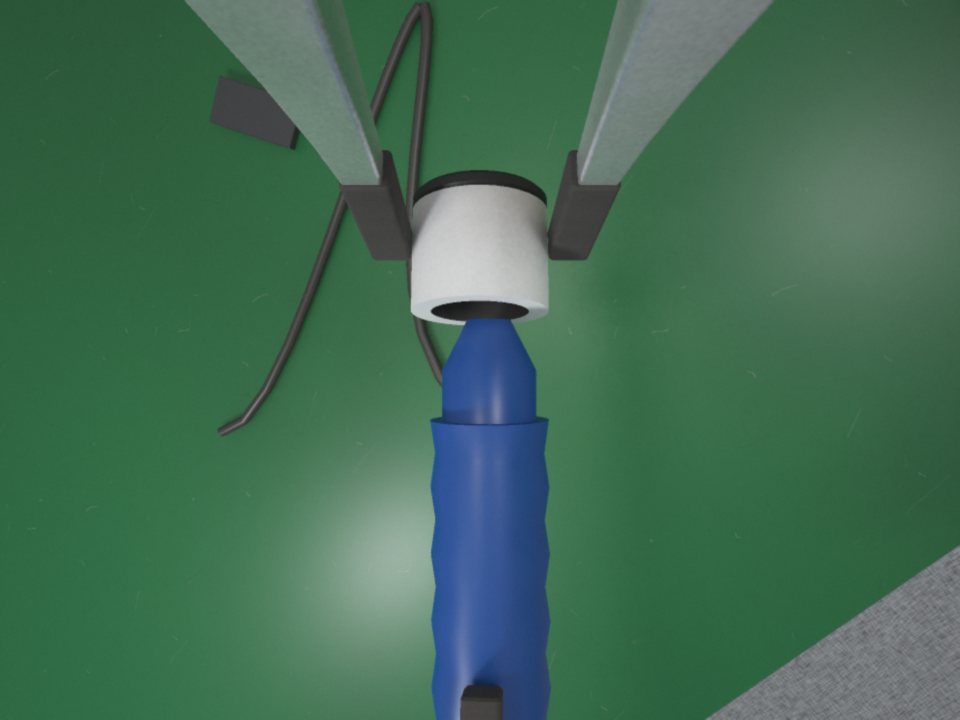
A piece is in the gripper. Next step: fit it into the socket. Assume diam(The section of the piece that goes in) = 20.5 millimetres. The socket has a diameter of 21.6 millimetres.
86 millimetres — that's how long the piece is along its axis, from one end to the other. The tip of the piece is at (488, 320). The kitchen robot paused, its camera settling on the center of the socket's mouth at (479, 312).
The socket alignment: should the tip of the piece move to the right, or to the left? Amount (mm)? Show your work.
Tip at (488, 320), socket at (479, 312)
Gap along the axis ≈ 2.0 mm
Pushed straight in, it lands at (488, 311)
Its miss has a component of 8.9 px to the right
Scale that way ≈ 4.57 px/mm
Offset = 8.9 / 4.57 = 1.9 mm
Answer: Left, 1.9 mm
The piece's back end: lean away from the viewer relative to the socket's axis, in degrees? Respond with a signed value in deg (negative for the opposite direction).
7
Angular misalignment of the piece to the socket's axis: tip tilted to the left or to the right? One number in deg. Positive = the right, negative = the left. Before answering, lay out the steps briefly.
Tip at (488, 320)
50 mm back along its center line: (490, 550)
If it were straight, that would be at (488, 558)
The difference has a component of 1.7 px to the right
At about 4.73 px/mm, that's 1.7 / 4.73 = 0.4 mm
Its back end leans asin(0.4 / 50) = 0° that way
Answer: 0
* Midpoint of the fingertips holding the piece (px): (488, 667)
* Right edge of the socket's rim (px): (528, 312)
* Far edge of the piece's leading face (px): (488, 322)
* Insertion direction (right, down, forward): [0.00, -0.99, 0.14]
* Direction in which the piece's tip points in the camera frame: [-0.01, -1.00, 0.01]
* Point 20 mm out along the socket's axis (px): (479, 403)
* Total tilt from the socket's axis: 7°
